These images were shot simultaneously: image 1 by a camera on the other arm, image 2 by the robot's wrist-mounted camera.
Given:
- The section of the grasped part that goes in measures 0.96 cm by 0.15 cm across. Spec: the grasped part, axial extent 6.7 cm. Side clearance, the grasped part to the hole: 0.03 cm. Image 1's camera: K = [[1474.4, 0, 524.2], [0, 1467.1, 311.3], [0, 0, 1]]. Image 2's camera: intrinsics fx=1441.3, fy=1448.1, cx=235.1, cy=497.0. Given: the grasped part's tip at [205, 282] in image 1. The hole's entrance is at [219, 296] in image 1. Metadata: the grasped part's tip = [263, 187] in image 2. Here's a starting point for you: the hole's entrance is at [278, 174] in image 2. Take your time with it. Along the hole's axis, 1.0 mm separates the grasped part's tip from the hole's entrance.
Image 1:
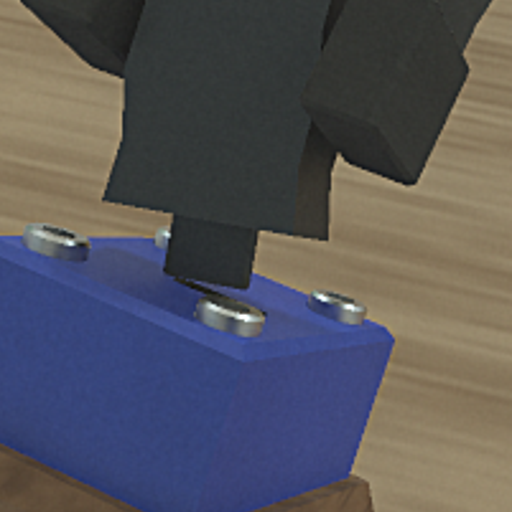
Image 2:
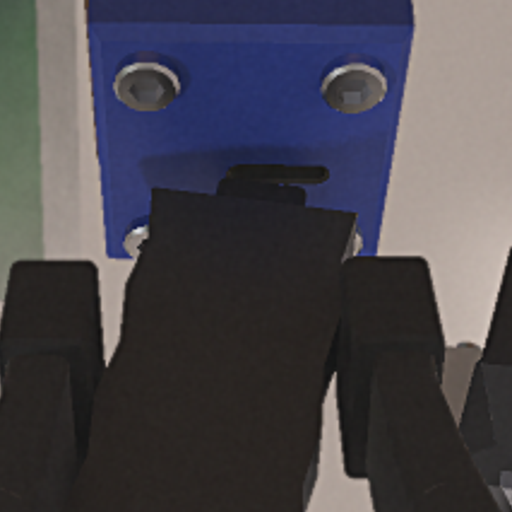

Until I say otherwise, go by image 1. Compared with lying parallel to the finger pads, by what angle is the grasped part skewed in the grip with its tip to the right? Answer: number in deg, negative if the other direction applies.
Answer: 10.3
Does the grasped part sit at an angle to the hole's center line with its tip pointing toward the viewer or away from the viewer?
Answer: Toward
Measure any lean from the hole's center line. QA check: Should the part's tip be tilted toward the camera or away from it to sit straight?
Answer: The tip should be tilted 8.0° away from the camera.
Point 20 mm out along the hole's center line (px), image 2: [283, 326]
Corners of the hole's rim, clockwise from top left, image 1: [173, 279], [184, 279], [266, 313], [256, 314]
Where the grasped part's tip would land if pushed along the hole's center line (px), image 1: [202, 291]
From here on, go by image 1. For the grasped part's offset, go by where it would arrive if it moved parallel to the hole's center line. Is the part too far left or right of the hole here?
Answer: left
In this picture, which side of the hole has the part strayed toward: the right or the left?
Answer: It has strayed toward the left.
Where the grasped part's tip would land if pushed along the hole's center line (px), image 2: [262, 180]
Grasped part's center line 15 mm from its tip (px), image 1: [230, 136]
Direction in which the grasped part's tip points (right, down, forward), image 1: [-0.18, 0.98, 0.04]
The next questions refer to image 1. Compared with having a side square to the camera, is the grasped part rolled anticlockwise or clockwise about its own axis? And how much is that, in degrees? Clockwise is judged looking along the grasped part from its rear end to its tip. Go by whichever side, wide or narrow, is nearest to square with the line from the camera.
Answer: 28.0 degrees clockwise
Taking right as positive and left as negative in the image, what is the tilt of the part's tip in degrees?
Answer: 7.6°
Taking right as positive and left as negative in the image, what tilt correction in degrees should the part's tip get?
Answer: -7.6°
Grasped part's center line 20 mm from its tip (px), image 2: [231, 329]
